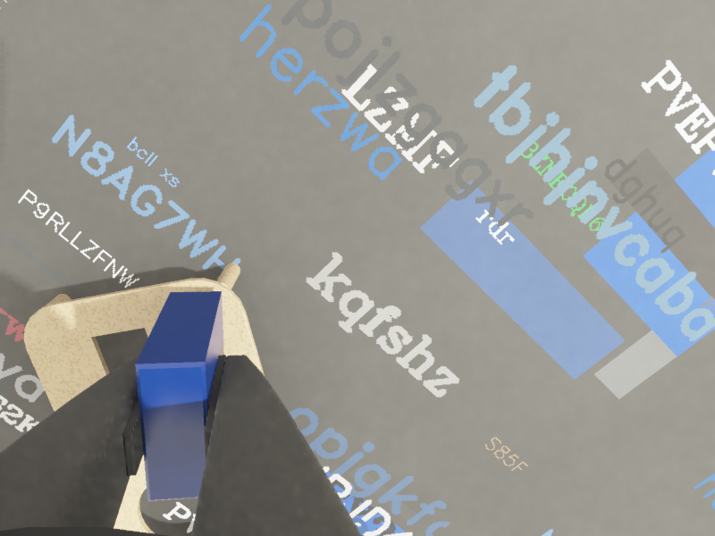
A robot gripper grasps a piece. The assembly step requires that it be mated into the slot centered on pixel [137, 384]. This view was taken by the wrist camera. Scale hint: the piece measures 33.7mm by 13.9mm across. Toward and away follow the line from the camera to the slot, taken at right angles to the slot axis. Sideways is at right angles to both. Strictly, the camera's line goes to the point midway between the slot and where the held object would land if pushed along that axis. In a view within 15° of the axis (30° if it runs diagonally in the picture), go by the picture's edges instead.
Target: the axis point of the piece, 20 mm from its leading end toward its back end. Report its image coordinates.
(190, 379)
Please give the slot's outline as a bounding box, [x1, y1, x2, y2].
[91, 327, 181, 436]
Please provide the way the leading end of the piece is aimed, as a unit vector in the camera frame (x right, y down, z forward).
[-0.14, -0.30, 0.94]
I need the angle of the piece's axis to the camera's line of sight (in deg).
26
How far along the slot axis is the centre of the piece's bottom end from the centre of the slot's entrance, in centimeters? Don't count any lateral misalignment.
0.66 cm
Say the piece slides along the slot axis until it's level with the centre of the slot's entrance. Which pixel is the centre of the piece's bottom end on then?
(205, 335)
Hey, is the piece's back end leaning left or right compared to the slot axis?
right
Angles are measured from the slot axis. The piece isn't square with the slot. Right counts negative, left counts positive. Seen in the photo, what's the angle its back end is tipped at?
-5°
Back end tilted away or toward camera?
toward
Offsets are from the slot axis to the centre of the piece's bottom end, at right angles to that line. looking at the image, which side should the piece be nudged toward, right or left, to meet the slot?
left
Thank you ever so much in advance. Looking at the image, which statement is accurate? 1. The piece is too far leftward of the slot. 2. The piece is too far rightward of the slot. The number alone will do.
2
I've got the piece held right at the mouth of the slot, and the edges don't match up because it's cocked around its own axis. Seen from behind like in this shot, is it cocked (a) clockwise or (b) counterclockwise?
a
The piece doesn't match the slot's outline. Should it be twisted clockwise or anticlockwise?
anticlockwise
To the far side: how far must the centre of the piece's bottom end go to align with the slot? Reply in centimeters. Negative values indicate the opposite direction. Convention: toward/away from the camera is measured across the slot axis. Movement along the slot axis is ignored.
2.67
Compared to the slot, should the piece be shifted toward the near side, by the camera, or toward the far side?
Toward the far side, 26.7 mm.
